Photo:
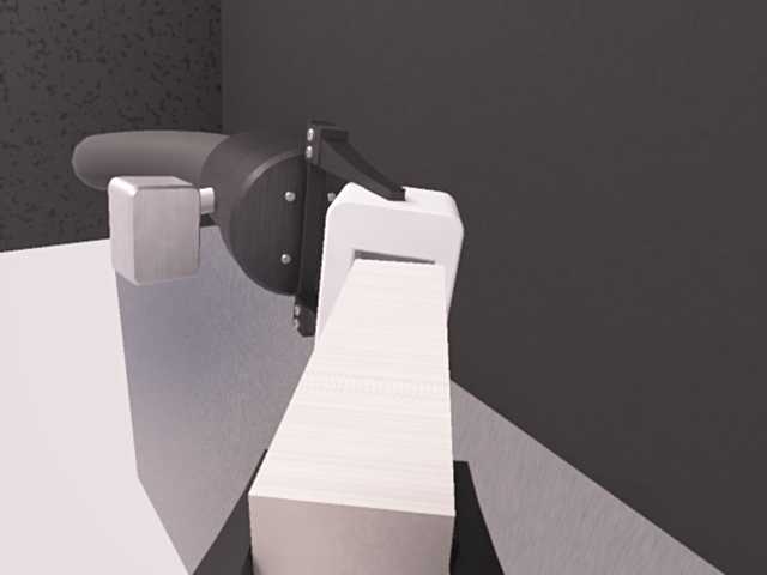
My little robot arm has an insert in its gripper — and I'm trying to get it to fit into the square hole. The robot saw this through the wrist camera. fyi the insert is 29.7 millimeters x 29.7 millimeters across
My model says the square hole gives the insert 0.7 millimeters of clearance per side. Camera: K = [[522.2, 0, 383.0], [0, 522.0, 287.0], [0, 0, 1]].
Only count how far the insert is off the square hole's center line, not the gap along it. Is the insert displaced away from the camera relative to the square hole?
No
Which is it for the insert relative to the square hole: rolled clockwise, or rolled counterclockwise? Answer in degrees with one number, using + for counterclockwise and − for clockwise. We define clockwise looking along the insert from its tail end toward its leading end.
5
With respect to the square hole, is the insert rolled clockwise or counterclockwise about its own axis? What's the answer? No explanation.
counterclockwise
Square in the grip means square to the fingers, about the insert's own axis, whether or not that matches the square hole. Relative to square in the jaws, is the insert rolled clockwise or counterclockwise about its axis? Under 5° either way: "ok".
ok
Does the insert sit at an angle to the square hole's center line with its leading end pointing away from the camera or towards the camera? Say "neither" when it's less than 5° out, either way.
neither
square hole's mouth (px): x=389, y=294
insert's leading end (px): x=397, y=302
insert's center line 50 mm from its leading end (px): x=383, y=379
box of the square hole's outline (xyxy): [346, 250, 435, 335]
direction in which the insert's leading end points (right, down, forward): [0.09, -0.36, 0.93]
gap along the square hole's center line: 23.5 mm
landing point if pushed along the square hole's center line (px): x=399, y=280
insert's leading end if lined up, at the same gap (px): x=385, y=318
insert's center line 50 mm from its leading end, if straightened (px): x=389, y=377
